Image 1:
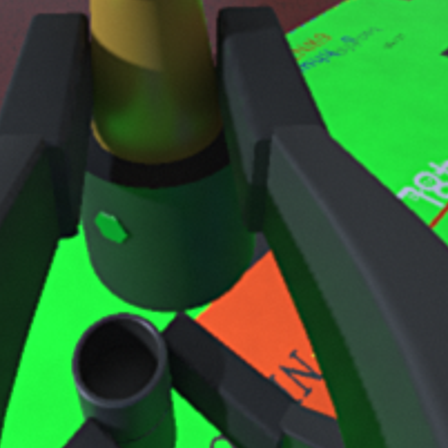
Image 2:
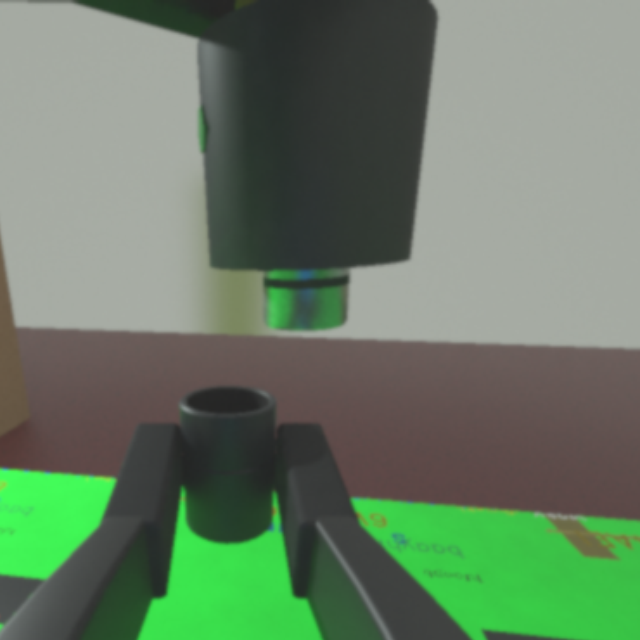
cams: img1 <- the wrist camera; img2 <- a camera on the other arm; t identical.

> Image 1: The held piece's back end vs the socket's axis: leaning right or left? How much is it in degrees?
0°
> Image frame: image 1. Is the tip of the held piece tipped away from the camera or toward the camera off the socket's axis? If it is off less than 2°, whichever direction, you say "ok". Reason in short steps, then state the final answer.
If it were straight, the held piece would be seen about 40° from end-on
It's seen about 37° from end-on
Its back end leans 40 - 37 = 3° toward the camera, so its tip points away from the camera
=> away
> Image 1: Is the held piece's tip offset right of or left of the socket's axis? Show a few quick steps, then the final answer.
Tip at x=173, y=267, socket at x=118, y=355
Gap along the axis ≈ 17.1 mm
Pushed straight in, it lands at x=179, y=319
Its miss has a component of 65.6 px right
Scale that way ≈ 4.44 px/mm
Offset = 65.6 / 4.44 = 14.8 mm
=> right
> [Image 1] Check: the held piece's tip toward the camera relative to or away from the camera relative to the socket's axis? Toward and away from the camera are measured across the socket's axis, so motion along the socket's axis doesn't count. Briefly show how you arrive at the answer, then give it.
Image 1: tip at x=173, y=267, socket at x=118, y=355
Image 2: tip at x=304, y=322, socket at x=228, y=399
Let g be the gap along the axis, d the offset away from image 1's camera, and s the offset to the right in image 1
s ≈ 14.8 mm
In image 1 it looks 12.9 mm out along the axis: 0.56 g + 0.83 d - 0.08 s = 12.9
In image 2 it looks 14.4 mm out along the axis: 0.95 g + 0.24 d - 0.21 s = 14.4
Solving: g = 17.0 mm, d = 5.5 mm
=> away
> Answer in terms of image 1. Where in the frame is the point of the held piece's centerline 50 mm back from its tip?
x=154, y=81
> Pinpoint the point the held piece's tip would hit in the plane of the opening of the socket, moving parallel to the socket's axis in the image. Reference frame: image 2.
x=300, y=406
